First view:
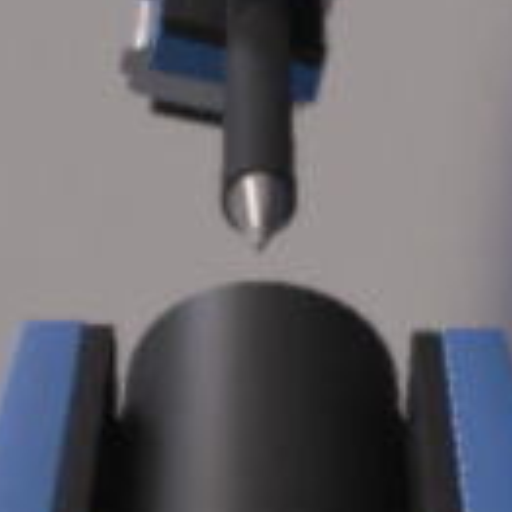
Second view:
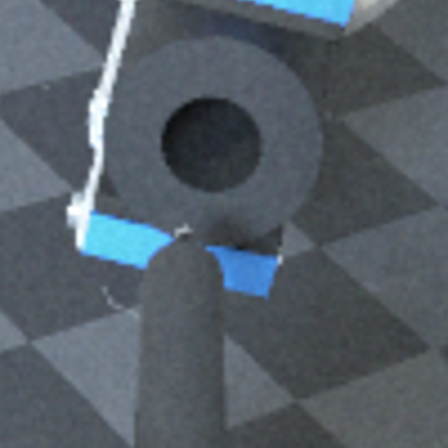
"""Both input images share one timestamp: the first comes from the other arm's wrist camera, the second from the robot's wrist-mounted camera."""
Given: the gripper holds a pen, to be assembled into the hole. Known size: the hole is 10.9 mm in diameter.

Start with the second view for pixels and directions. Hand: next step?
Tilt the pen's tail end 4° left, pivoting on its leading end. Move the pen 1 mm right. Then slide it straight in.

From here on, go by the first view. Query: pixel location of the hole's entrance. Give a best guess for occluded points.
(262, 394)

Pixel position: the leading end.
(259, 248)

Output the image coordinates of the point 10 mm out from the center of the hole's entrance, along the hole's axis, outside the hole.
(263, 326)

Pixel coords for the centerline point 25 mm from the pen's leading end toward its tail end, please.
(258, 135)

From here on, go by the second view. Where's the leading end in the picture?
(184, 230)

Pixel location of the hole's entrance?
(211, 145)

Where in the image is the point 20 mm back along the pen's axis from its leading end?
(182, 335)

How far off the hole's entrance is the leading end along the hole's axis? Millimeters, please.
21 mm

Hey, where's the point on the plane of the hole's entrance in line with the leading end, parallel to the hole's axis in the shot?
(200, 137)

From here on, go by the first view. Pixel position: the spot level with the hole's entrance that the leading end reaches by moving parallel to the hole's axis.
(256, 382)
